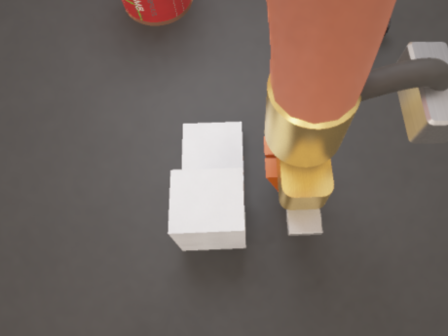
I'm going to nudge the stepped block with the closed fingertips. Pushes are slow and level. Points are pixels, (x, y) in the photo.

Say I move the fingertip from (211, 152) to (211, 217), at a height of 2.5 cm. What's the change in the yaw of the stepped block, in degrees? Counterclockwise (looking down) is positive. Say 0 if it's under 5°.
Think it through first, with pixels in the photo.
In the photo, it goes mostly down.
The center of mass is at (211, 196).
The push's line passes through the center of mass.
Pushing down, through the center of mass, slides it with almost no turn.
Answer: 0
